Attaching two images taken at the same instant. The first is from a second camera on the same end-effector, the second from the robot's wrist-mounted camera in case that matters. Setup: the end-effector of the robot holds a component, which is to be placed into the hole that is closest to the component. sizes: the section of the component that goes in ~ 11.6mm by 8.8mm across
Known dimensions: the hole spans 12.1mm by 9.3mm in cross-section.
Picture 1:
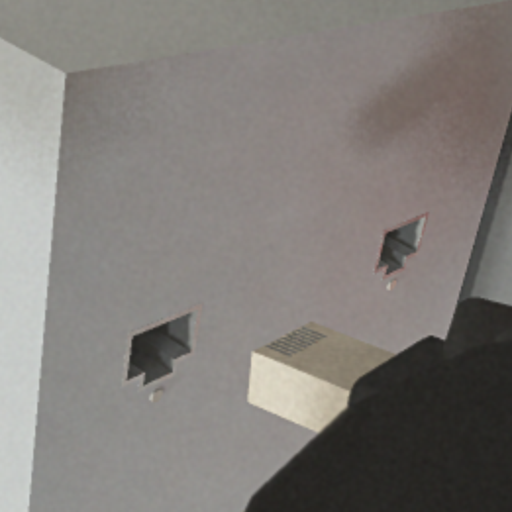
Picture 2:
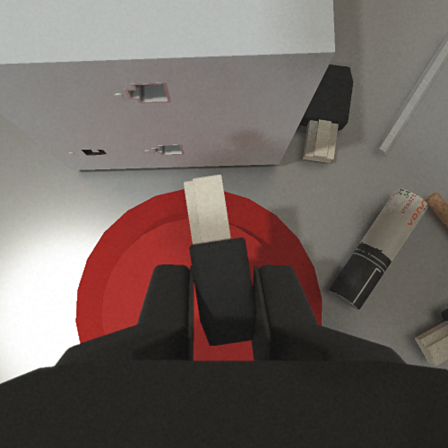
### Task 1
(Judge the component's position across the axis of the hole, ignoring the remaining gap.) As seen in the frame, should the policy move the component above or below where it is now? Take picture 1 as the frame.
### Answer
Below
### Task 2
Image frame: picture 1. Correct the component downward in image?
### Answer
Yes
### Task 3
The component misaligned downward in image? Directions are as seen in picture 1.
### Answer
No
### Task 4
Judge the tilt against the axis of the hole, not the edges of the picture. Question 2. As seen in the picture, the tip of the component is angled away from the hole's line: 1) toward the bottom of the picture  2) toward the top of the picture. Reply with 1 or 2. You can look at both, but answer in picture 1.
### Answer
1
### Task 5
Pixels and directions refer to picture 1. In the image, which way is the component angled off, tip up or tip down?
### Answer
Tip down
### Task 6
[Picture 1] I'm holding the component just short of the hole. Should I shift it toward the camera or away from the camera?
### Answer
I should shift it away from the camera.
